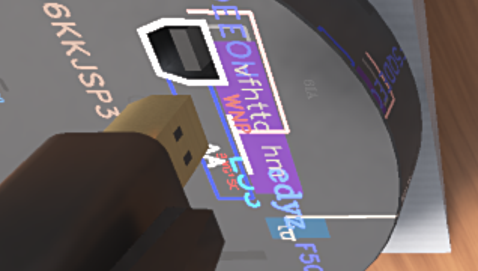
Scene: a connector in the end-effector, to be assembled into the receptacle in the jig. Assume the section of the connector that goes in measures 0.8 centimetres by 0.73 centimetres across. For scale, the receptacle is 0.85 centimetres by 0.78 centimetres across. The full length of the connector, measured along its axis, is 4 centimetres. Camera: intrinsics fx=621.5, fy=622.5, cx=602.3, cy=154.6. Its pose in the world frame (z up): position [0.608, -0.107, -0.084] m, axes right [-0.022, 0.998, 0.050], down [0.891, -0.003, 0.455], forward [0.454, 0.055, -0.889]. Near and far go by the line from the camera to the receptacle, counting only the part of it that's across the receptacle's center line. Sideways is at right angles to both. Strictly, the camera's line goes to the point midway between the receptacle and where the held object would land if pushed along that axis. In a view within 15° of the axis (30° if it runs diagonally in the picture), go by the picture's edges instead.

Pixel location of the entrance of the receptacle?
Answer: (182, 52)
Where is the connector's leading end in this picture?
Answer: (170, 121)
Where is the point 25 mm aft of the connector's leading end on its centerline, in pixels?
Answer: (57, 262)
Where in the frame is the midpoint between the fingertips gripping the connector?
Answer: (106, 216)
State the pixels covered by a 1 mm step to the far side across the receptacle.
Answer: 5.7
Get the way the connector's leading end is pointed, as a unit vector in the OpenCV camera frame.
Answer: [-0.14, -0.58, 0.81]
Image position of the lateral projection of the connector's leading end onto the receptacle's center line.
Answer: (127, 101)
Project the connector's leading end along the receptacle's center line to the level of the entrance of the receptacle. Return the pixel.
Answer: (218, 71)
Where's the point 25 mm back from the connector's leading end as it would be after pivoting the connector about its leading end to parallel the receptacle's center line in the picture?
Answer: (31, 264)
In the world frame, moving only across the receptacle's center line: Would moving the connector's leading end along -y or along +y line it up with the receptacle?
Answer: -y
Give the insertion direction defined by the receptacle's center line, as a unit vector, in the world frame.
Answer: [-0.15, 0.00, -0.99]
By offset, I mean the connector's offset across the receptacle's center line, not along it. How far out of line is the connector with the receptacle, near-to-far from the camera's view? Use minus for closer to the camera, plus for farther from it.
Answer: -1 mm
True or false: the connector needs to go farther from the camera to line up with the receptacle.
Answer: True
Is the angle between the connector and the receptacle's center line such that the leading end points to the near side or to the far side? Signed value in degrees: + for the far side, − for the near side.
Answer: 4
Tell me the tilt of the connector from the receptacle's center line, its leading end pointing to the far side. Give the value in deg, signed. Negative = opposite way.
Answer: 4
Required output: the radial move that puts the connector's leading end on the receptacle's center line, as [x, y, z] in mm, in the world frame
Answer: [-2.9, -4.0, 0.4]
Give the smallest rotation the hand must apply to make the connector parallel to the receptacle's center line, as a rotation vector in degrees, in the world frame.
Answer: [5, 0, -1]
